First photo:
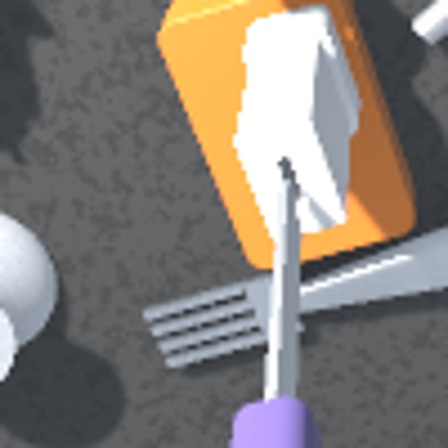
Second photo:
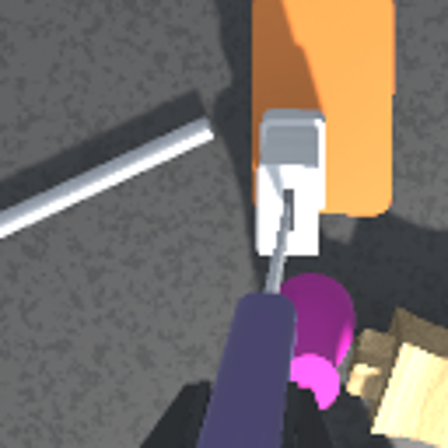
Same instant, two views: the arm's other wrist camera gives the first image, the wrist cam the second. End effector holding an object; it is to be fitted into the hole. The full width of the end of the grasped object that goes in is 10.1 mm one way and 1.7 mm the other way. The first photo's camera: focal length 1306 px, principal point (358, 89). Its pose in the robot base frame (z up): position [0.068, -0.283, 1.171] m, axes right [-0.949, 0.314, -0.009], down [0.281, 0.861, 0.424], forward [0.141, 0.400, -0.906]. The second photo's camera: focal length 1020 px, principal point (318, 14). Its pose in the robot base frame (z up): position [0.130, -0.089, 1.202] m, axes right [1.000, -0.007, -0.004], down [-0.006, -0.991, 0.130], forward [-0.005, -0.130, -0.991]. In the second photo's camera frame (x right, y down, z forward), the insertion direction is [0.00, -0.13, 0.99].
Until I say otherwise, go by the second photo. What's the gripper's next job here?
Turn the object 4° counterclockwise, as seen from its rear end. Then slide it straight in.
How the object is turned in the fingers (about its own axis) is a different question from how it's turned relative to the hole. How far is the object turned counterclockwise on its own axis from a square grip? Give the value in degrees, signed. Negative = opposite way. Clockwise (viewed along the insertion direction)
-4
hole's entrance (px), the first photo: (291, 182)
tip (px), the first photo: (291, 190)
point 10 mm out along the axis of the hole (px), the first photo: (288, 209)
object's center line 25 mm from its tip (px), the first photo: (287, 263)
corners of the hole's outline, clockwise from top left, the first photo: (275, 159), (288, 156), (307, 205), (294, 208)
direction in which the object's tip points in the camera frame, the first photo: [-0.02, -0.44, 0.90]
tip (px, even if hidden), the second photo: (287, 214)
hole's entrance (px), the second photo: (287, 210)
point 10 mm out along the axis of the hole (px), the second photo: (286, 224)
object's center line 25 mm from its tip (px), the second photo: (280, 247)
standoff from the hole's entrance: 2.8 mm
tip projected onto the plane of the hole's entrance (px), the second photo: (287, 210)
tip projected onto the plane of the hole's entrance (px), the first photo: (291, 183)
